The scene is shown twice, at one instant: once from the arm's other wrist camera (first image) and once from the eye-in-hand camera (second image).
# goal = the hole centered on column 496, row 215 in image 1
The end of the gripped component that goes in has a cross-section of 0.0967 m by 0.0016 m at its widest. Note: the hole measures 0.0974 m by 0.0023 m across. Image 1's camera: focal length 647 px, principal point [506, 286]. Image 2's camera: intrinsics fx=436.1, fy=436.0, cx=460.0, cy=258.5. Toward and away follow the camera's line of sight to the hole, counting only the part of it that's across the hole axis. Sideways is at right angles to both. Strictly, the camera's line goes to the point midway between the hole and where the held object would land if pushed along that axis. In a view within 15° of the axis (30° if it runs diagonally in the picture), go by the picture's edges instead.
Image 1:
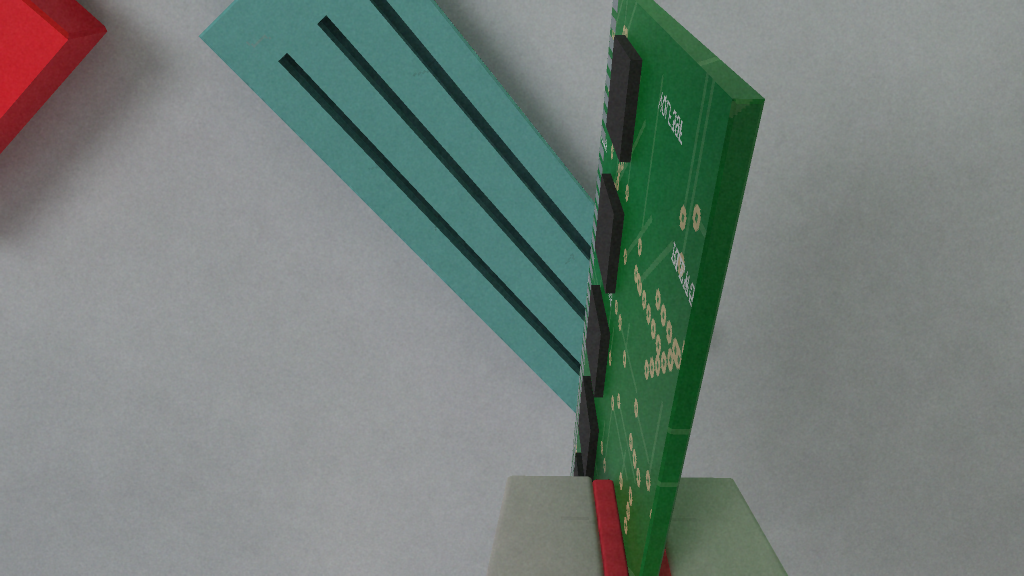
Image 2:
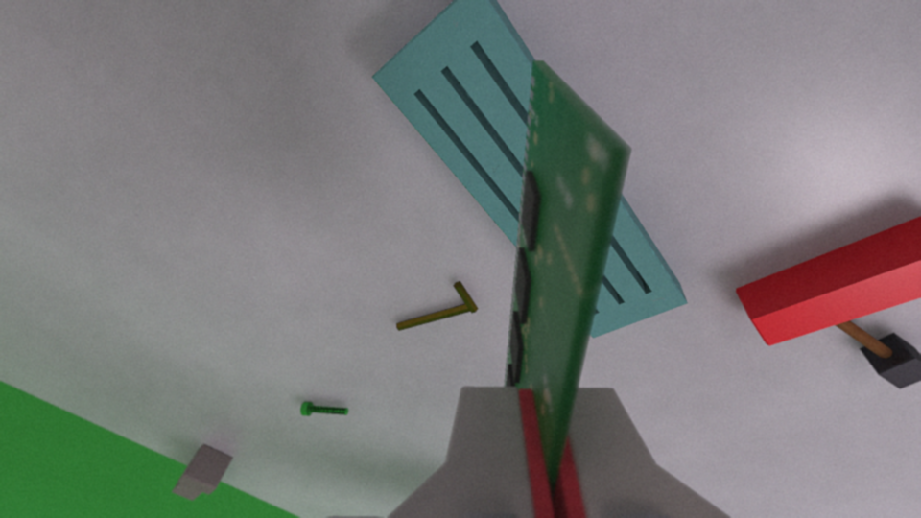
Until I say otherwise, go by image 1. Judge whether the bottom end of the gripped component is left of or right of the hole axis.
right

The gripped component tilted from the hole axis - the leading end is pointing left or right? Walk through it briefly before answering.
Leading end at [587, 346]
20 mm back along its center line: [604, 449]
If it were straight, that would be at [627, 435]
The difference has a component of 27.4 px left
At about 8.48 px/mm, that's 27.4 / 8.48 = 3.2 mm
Its tail end leans asin(3.2 / 20) = 9° that way, so its leading end points right
=> right

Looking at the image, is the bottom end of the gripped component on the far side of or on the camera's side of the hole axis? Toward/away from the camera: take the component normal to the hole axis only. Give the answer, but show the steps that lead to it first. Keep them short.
Image 1: leading end at [587, 346], hole at [496, 215]
Image 2: leading end at [514, 303], hole at [546, 204]
Let g be the gap along the axis, d the offset away from image 1's camera, and s the offset to the right in image 1
s ≈ 6.2 mm
In image 1 it looks 21.9 mm out along the axis: 0.36 g + 0.93 d - 0.06 s = 21.9
In image 2 it looks 21.0 mm out along the axis: 0.52 g - 0.84 d + 0.19 s = 21.0
Solving: g = 47.3 mm, d = 5.7 mm
=> far side

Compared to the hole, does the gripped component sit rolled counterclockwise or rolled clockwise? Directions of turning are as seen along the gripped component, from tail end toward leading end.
clockwise

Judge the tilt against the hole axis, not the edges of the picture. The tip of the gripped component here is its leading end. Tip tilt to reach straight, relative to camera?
3° away from the camera.

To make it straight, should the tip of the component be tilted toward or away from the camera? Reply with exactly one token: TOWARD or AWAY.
AWAY
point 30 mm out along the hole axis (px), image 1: [517, 278]
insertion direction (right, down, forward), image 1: [-0.13, -0.44, 0.89]
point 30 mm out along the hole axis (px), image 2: [548, 266]
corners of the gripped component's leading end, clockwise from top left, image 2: [531, 77], [541, 77], [505, 435], [499, 435]
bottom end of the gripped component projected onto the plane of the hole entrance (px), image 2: [521, 193]
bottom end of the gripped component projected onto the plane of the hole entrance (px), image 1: [533, 228]

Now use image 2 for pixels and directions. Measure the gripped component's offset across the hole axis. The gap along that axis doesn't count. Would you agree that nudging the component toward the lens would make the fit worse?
Yes
